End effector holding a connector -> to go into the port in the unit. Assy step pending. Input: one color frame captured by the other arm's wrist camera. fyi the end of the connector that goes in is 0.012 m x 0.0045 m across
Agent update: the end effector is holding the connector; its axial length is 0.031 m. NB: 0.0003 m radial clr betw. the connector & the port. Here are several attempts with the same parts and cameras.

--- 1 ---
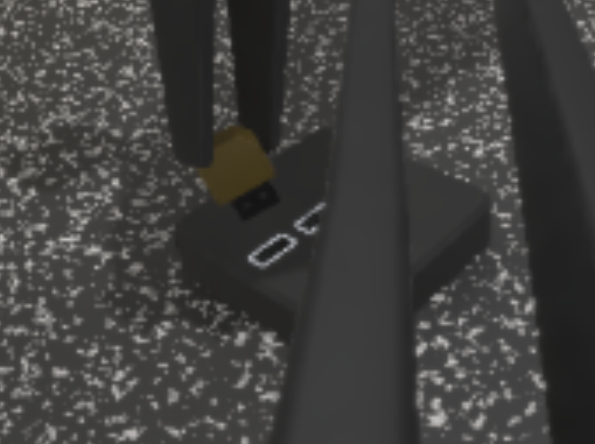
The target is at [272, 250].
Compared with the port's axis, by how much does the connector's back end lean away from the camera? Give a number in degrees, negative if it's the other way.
-14
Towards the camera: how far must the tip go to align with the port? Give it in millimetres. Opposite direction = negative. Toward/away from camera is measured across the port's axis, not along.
2.7
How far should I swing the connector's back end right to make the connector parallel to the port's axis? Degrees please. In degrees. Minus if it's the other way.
15

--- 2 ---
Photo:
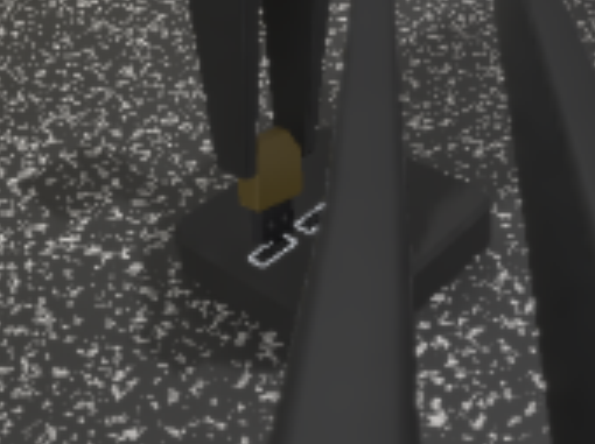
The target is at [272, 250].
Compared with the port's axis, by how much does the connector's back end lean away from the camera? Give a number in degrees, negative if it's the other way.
11
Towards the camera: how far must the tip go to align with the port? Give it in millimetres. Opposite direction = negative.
-4.4
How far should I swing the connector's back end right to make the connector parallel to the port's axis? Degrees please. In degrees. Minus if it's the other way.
-5

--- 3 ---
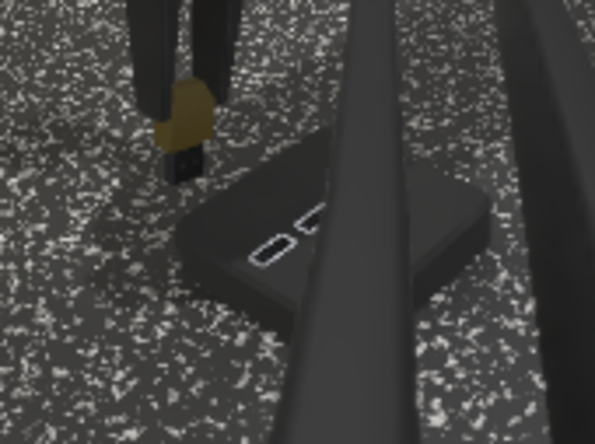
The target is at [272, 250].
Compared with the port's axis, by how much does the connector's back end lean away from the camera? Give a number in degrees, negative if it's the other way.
8
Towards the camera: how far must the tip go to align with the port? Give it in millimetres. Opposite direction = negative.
27.3
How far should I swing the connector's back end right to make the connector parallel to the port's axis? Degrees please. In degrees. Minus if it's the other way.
-10

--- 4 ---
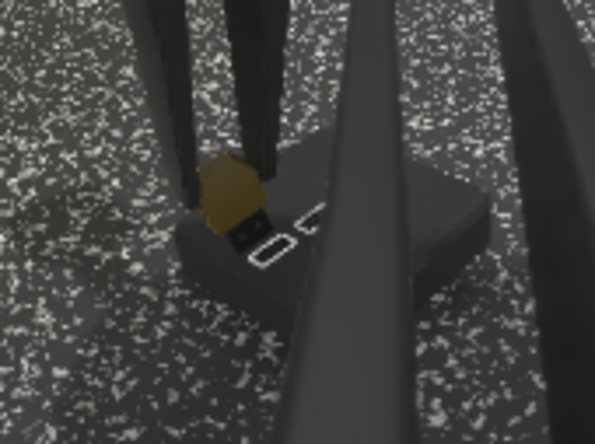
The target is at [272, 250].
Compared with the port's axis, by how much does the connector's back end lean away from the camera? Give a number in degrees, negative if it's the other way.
-10
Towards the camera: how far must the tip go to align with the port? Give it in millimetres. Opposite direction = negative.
-2.6
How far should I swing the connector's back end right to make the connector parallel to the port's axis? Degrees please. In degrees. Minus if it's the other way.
13

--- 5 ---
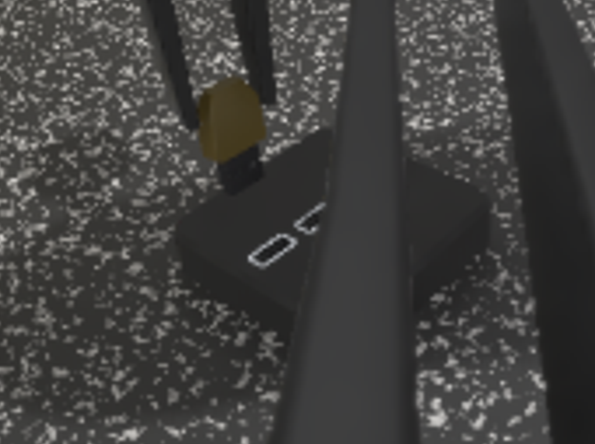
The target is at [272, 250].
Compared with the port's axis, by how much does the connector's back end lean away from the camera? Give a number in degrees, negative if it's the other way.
5
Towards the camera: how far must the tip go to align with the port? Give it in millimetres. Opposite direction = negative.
2.7
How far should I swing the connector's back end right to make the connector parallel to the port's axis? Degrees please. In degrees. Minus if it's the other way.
3
